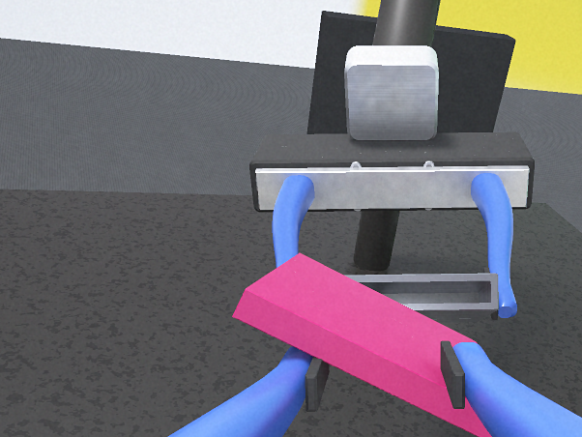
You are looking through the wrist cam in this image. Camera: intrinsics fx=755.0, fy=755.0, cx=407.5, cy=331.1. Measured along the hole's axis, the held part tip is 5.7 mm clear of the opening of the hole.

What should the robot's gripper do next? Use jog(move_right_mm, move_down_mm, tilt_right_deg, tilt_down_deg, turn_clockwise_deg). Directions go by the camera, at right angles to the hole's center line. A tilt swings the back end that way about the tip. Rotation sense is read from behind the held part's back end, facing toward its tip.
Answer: jog(2.5, -4.5, -1, -13, -28)

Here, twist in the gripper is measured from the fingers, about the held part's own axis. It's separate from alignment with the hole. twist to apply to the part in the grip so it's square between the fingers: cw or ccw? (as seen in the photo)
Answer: ccw

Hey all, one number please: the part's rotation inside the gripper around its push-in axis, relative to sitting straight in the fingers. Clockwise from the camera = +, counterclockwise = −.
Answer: 28°

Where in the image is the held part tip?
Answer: (384, 306)

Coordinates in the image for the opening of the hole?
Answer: (393, 293)

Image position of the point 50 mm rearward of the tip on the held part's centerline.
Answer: (385, 336)

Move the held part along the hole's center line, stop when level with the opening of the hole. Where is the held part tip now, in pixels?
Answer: (385, 307)

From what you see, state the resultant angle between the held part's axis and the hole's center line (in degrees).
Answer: 13°
